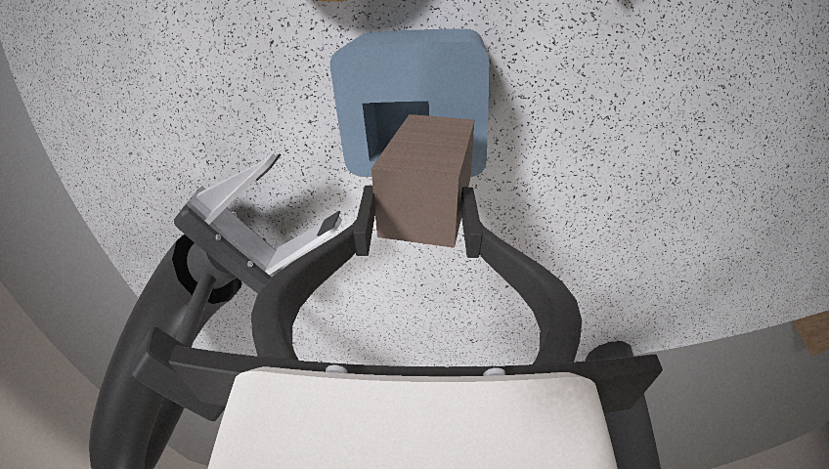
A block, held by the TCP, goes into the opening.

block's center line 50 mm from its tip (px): (420, 195)
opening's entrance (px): (397, 132)
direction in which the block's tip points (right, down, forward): [0.23, -0.60, 0.77]
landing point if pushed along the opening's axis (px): (442, 135)
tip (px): (440, 146)
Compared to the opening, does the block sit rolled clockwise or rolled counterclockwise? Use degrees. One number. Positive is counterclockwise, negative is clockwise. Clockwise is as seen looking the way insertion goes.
-2
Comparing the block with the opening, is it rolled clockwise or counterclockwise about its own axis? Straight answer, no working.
clockwise
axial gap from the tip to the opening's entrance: 15.5 mm
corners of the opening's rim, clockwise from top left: (362, 103), (428, 101), (431, 161), (369, 161)
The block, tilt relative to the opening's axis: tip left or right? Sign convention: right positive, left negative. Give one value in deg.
7
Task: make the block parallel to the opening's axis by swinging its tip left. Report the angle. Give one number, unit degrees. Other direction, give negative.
7
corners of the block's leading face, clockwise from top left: (409, 114), (474, 119), (470, 177), (410, 171)
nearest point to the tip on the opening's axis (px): (393, 143)
